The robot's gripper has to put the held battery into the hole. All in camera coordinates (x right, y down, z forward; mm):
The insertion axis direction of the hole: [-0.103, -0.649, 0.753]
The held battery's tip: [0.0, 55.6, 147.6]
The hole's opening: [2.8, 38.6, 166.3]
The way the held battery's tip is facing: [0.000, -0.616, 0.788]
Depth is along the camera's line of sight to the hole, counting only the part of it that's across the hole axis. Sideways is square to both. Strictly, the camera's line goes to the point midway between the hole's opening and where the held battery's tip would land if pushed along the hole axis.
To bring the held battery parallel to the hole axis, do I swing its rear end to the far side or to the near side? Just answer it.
Far side
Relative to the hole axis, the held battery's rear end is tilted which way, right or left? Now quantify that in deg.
6 degrees left
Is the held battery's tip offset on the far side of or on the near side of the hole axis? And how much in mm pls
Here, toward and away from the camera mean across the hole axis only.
0.3 mm to the far side
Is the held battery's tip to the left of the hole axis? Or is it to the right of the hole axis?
Left
